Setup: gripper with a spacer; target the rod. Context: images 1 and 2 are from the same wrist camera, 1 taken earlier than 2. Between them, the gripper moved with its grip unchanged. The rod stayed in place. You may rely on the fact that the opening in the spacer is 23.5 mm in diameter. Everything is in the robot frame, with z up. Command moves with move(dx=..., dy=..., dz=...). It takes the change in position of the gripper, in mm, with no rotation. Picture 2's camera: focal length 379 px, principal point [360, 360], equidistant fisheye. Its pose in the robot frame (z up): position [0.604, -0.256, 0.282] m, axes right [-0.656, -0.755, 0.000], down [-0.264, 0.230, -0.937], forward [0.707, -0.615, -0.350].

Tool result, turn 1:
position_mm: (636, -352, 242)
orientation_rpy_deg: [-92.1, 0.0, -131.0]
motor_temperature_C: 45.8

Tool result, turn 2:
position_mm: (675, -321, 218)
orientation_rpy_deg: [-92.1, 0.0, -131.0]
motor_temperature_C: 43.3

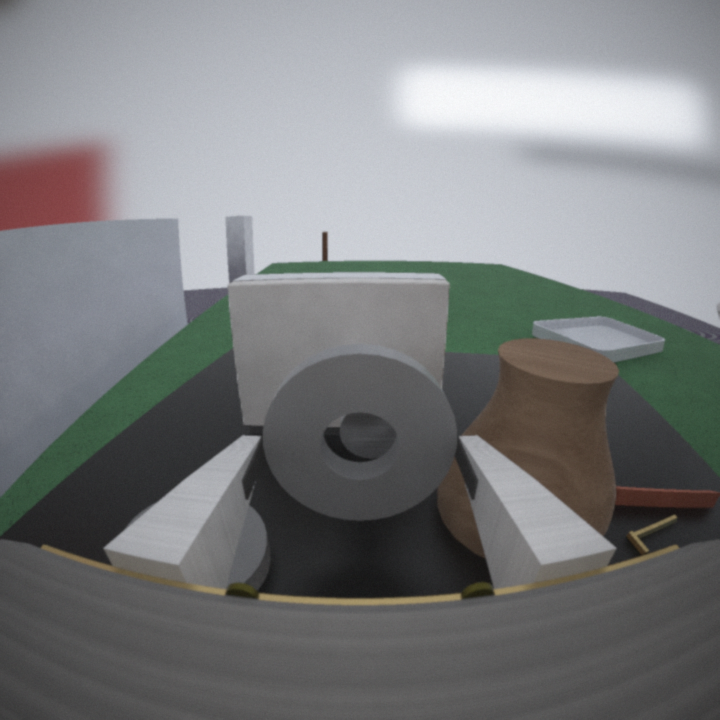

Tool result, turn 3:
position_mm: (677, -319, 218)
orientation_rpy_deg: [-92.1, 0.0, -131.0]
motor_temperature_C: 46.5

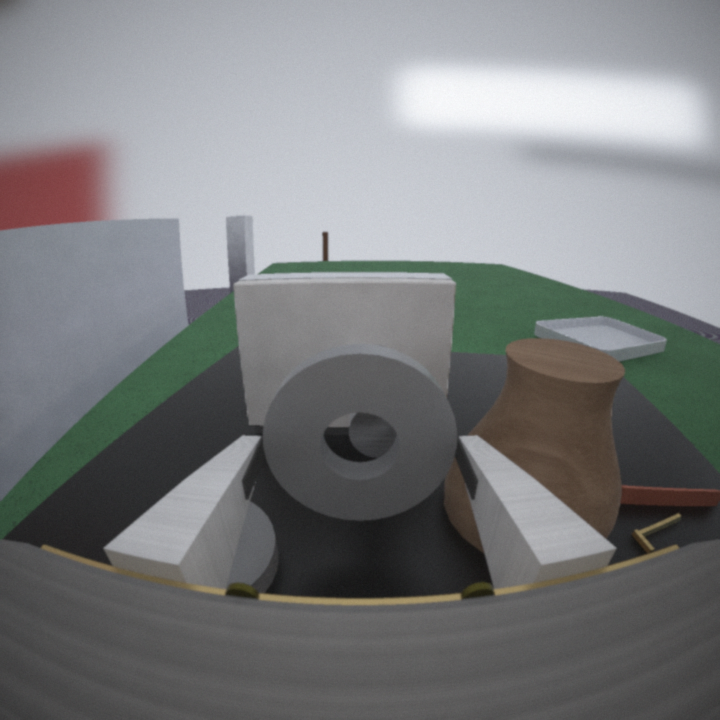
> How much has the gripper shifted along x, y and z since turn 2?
(2, 2, 0)
